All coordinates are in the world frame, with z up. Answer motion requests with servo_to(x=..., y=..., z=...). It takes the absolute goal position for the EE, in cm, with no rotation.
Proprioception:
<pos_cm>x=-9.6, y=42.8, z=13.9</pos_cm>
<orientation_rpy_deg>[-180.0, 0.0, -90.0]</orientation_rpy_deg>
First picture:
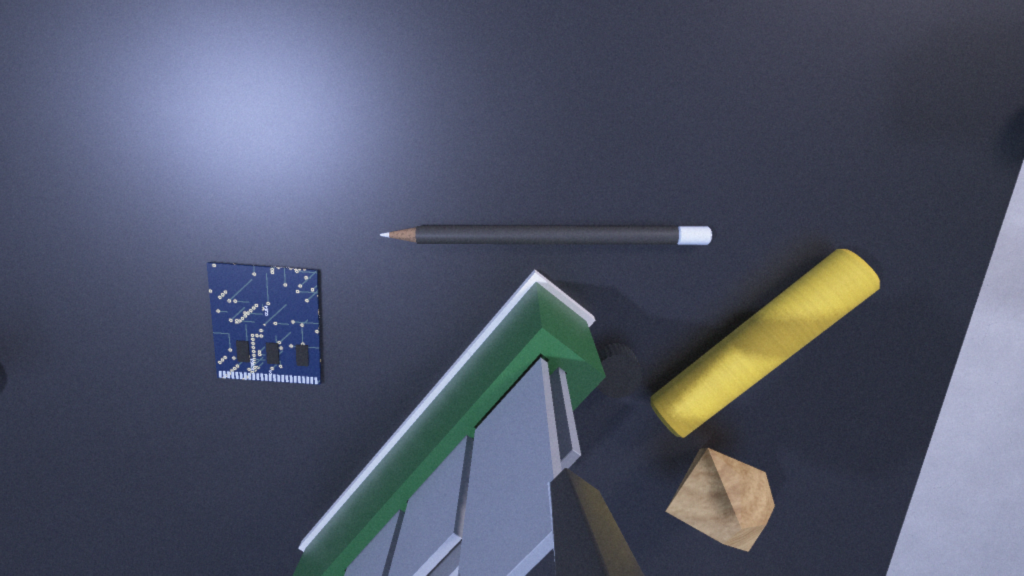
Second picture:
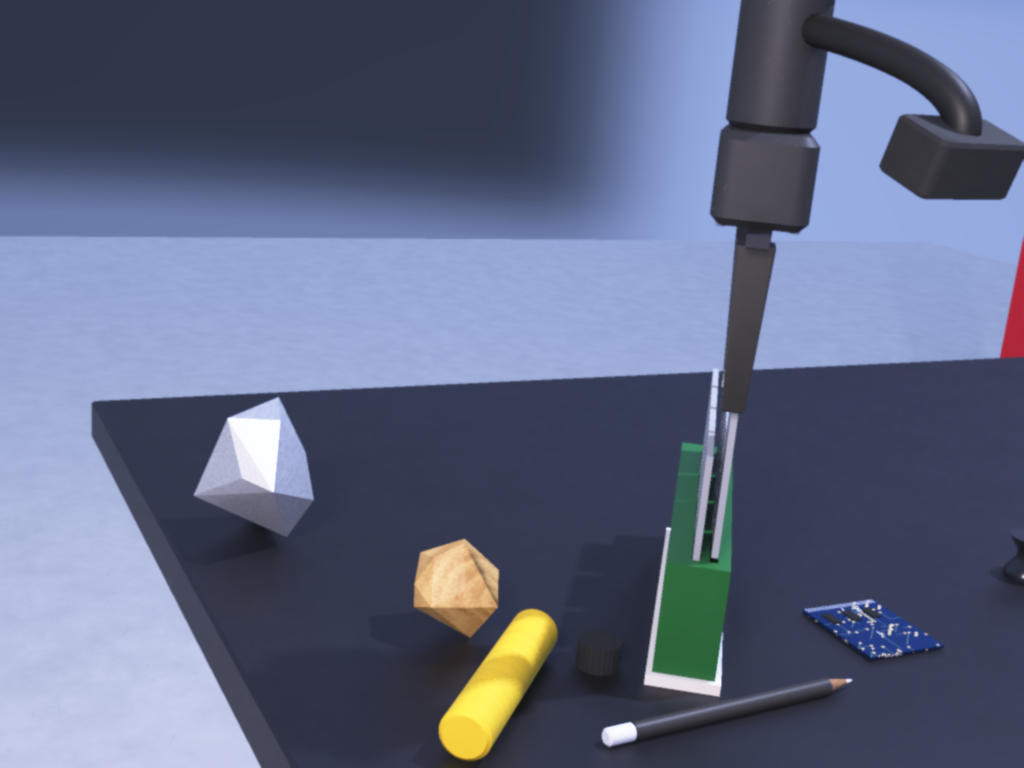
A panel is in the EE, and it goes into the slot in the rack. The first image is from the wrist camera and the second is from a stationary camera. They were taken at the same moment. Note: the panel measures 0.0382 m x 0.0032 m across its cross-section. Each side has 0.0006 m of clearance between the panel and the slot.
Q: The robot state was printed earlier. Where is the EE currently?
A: x=-9.6, y=42.8, z=13.9
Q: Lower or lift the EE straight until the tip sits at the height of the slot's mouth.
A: servo_to(x=-9.6, y=42.8, z=13.7)
